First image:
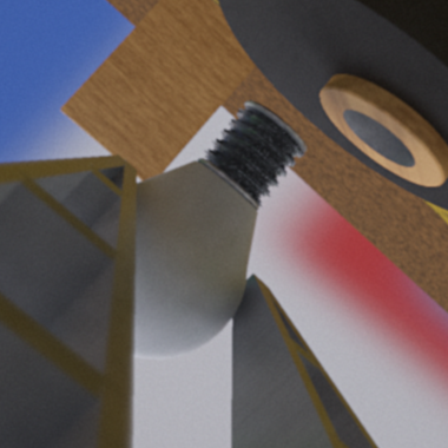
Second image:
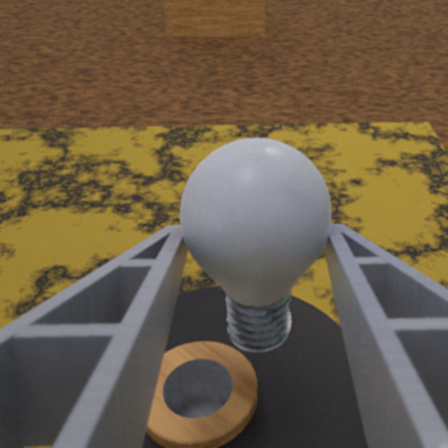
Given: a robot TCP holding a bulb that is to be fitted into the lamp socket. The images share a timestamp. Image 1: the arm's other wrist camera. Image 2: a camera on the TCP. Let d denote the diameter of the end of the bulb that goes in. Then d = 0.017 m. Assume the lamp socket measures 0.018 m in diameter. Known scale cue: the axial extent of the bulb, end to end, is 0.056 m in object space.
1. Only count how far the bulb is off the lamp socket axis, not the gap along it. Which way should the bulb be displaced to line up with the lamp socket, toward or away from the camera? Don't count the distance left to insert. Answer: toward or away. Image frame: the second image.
toward
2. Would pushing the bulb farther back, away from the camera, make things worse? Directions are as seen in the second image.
Yes
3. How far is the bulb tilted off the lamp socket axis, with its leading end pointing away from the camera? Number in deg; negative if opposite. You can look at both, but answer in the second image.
-1
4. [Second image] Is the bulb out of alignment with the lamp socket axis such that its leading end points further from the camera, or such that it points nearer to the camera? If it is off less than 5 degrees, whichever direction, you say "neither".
neither
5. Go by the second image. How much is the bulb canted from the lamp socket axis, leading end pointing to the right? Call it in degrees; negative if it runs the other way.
1
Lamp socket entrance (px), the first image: (378, 138)
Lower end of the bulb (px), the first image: (277, 124)
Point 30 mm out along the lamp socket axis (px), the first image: (286, 252)
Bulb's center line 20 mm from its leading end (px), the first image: (216, 198)
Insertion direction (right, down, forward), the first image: [0.64, -0.75, 0.18]
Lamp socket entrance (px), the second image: (197, 387)
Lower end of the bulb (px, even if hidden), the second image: (259, 330)
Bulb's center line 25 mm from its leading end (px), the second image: (257, 256)
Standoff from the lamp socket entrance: 10.3 mm
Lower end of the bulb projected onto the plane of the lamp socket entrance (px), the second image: (259, 357)
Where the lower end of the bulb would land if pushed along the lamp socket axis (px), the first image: (307, 88)
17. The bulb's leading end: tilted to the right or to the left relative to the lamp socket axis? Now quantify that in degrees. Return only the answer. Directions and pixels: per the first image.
0 degrees
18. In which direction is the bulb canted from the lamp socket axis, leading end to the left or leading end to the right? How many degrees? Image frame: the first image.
0 degrees
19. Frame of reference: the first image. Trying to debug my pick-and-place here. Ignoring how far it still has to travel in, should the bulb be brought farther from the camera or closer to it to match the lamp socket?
Closer
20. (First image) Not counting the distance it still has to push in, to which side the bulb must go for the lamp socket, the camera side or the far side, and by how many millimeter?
To the camera side, 3.5 mm.
